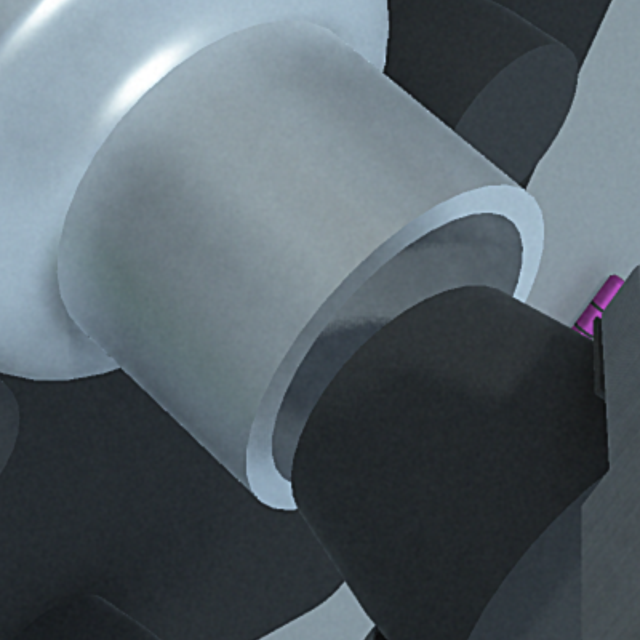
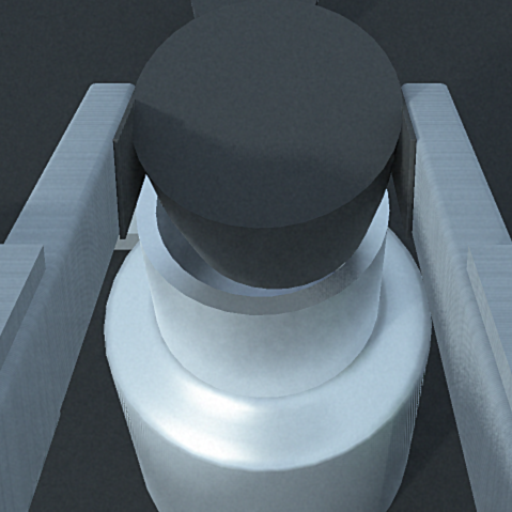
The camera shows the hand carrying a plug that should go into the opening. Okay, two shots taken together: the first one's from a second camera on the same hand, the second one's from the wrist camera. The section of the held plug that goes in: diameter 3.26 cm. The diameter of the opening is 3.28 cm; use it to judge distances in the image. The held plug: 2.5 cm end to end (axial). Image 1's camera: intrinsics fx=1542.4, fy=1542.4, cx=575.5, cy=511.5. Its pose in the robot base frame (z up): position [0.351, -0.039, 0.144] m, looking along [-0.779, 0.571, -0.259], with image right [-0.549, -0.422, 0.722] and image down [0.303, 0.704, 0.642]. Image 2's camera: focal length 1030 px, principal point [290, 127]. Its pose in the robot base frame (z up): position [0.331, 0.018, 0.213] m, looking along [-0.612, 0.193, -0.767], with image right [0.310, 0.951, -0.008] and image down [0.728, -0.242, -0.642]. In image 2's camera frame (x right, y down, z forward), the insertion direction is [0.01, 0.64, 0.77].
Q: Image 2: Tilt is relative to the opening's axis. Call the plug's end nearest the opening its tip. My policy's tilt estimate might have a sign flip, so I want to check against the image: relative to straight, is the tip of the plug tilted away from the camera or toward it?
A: The tip is tilted away from the camera.
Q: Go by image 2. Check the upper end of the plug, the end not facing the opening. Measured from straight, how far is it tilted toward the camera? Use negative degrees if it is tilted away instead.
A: 7°
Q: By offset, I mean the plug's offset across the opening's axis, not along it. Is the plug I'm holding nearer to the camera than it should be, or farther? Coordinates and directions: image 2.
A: It's nearer than it should be.
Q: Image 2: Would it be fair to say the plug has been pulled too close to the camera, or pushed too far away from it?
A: pulled
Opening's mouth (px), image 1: [402, 354]
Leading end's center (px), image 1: [412, 411]
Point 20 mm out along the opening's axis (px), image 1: [552, 487]
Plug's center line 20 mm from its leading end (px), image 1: [559, 545]
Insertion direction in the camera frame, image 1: [-0.72, -0.64, 0.26]
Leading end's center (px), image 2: [277, 200]
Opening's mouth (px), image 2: [262, 203]
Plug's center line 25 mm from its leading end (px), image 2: [266, 107]
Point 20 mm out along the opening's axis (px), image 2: [258, 119]
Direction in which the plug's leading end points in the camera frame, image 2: [0.05, 0.53, 0.84]
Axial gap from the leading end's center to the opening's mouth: 5.8 mm
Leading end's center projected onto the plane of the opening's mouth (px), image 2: [278, 223]
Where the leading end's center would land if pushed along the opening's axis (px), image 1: [370, 373]
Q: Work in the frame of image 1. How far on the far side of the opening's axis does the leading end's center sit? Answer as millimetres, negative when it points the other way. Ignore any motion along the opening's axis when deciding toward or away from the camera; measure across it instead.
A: -2.6
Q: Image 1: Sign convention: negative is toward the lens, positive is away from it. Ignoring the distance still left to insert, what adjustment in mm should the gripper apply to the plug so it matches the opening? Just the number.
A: 2.6
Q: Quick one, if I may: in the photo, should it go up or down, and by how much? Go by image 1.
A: Up, 3.4 mm
